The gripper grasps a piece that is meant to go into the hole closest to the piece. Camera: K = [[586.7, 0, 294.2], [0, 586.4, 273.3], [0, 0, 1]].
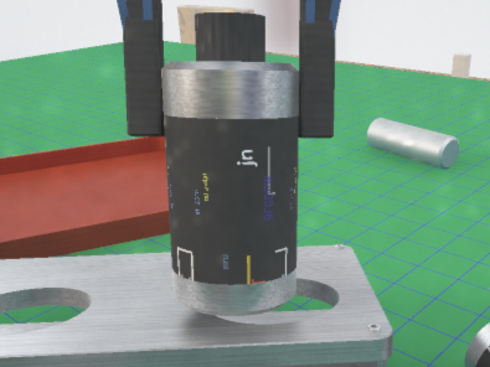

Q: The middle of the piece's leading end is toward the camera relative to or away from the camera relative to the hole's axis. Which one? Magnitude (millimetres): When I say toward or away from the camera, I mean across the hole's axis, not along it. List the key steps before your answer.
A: Leading end at x=235, y=295, hole at x=272, y=298
Gap along the axis ≈ 3.7 mm
Pushed straight in, it lands at x=236, y=306
Its miss has a component of 5.9 px toward the camera
Scale that way ≈ 1.08 px/mm
Offset = 5.9 / 1.08 = 5.5 mm
So: 5.5 mm toward
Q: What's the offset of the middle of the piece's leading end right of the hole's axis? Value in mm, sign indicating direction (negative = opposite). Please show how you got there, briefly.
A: Leading end at x=235, y=295, hole at x=272, y=298
Gap along the axis ≈ 3.7 mm
Pushed straight in, it lands at x=236, y=306
Its miss has a component of 36.4 px left
Scale that way ≈ 3.12 px/mm
Offset = 36.4 / 3.12 = 11.7 mm
So: -11.7
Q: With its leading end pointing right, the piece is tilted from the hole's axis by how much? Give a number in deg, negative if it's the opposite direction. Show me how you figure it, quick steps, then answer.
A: Leading end at x=235, y=295
50 mm back along its center line: x=232, y=132
If it were straight, that would be at x=224, y=132
The difference has a component of 8.1 px right
At about 3.49 px/mm, that's 8.1 / 3.49 = 2.3 mm
Its rear end leans asin(2.3 / 50) = 3° that way, so its leading end points left
So: -3
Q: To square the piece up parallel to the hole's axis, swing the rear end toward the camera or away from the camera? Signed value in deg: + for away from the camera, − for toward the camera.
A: 1
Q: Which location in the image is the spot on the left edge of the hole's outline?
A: x=205, y=302
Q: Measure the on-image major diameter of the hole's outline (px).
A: 134
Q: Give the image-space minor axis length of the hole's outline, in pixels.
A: 46
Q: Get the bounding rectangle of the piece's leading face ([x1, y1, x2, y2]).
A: [180, 277, 289, 316]
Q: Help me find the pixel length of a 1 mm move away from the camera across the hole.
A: 1.1
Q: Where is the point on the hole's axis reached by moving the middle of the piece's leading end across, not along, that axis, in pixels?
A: x=271, y=287
